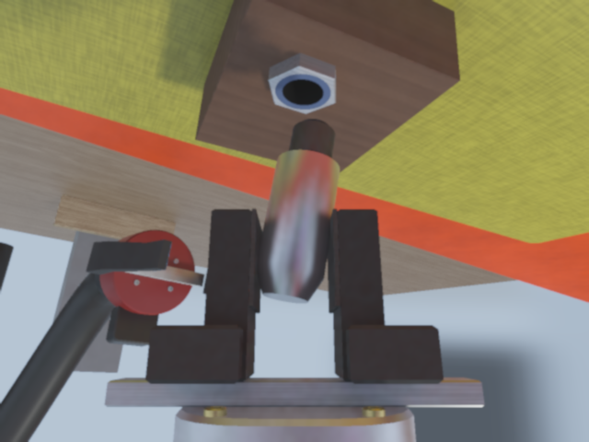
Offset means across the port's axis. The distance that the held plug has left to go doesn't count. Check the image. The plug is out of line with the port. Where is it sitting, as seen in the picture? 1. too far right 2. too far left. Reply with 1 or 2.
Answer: 1

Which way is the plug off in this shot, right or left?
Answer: It's off to the right.

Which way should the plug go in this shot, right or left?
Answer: It should go left.

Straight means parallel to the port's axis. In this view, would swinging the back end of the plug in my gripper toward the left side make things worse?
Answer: Yes

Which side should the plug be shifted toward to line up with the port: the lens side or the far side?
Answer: the far side

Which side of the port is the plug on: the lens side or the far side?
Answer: the lens side

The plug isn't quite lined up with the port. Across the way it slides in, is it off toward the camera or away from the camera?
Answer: toward
